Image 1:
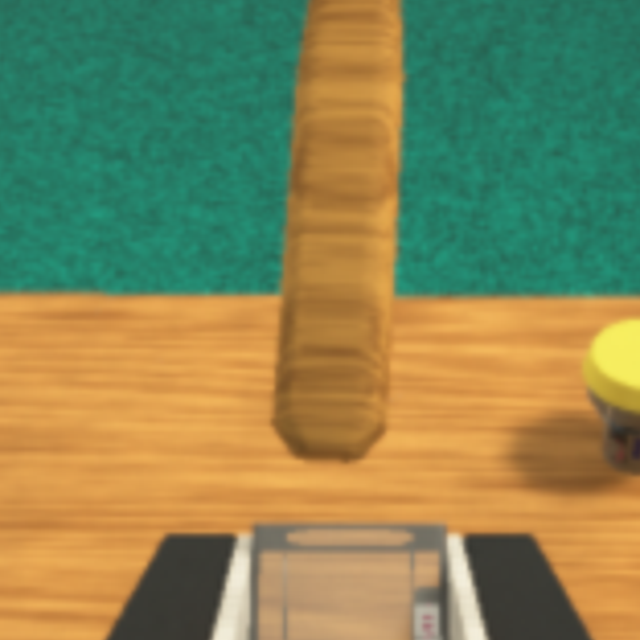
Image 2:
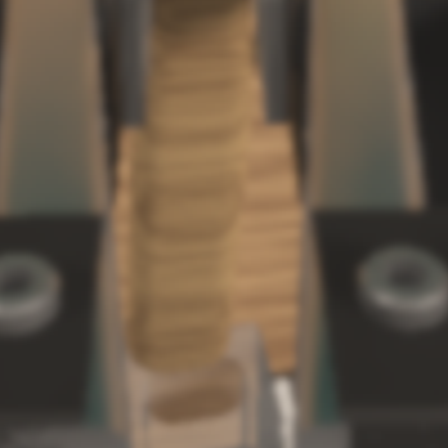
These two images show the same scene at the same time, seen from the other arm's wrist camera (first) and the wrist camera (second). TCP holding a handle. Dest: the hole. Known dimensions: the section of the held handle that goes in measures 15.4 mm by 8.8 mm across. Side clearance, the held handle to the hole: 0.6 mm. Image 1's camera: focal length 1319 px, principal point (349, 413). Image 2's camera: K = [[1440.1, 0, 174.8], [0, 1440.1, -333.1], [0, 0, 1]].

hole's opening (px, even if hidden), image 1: (349, 538)
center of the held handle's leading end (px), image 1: (327, 456)
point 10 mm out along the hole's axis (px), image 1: (349, 464)
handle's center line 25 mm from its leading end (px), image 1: (337, 282)
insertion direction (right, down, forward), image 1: [0.00, 0.95, -0.31]
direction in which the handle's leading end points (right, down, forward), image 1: [-0.05, 0.95, -0.31]
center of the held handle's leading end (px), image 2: (176, 356)
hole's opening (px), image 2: (195, 388)
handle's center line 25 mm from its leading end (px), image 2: (182, 254)
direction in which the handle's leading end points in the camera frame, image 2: [-0.03, 0.83, 0.55]
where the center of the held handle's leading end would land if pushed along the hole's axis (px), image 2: (177, 396)
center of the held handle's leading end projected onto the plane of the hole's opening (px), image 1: (326, 537)

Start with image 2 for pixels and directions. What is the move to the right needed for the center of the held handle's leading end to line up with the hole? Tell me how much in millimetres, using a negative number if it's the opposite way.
2.8

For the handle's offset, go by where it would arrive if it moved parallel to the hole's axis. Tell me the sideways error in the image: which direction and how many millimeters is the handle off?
Left, 2.8 mm

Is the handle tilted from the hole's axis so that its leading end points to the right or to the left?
left

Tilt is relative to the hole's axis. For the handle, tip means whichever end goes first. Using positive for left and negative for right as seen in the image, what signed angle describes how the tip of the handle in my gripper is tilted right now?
3°

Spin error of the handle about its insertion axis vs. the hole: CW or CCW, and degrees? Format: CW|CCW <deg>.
CW 4

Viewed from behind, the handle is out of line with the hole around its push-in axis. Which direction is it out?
Clockwise
